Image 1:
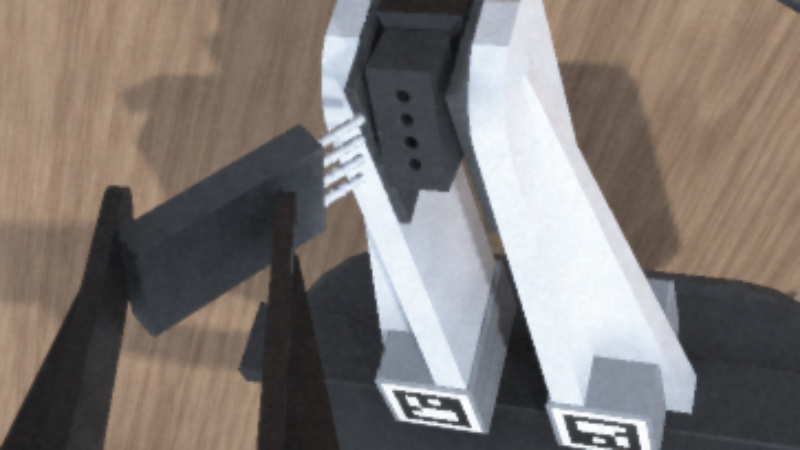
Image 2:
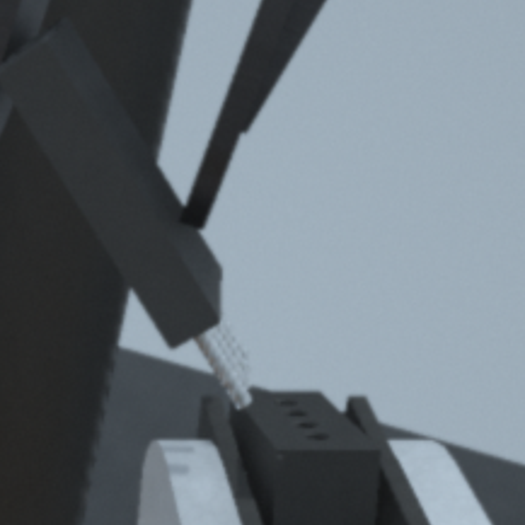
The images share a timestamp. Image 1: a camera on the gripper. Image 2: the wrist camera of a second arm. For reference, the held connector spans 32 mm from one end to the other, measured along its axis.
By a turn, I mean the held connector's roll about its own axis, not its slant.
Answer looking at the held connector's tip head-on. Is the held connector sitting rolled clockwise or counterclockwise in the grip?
clockwise

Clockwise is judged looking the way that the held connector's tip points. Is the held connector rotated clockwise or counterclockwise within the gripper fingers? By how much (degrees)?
counterclockwise, 4 degrees
